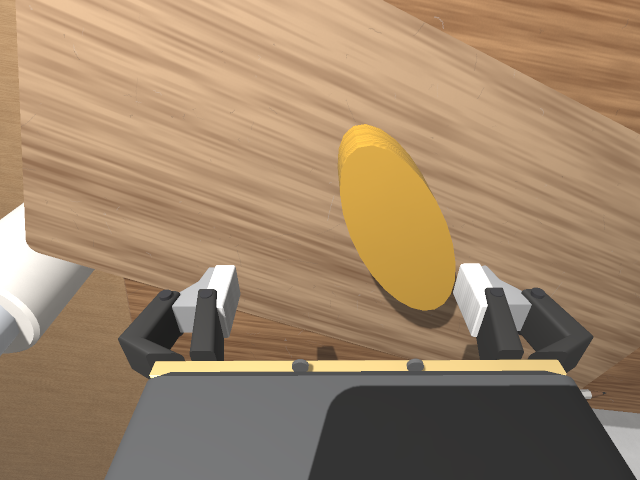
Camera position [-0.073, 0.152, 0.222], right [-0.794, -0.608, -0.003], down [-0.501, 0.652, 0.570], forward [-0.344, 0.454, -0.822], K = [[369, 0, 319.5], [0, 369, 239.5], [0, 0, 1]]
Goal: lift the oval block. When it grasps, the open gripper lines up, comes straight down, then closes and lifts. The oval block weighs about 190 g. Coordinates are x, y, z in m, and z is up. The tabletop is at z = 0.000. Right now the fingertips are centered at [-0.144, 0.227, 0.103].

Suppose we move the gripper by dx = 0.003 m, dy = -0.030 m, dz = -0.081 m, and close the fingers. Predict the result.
It slips out as the fingers close.

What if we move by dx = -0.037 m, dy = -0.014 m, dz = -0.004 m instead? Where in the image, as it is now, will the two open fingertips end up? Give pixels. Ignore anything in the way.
[327, 292] and [532, 291]

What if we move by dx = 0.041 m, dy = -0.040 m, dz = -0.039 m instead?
[219, 117] and [437, 115]

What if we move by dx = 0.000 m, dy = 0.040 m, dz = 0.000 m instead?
[195, 331] and [389, 330]

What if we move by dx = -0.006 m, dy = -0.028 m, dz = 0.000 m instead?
[286, 243] and [520, 242]

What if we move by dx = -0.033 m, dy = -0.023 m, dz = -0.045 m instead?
[331, 227] and [506, 226]

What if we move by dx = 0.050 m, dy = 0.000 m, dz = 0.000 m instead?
[122, 218] and [366, 216]

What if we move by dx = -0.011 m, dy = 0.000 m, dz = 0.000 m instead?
[259, 291] and [472, 290]

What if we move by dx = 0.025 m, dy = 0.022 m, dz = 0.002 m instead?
[160, 286] and [378, 285]
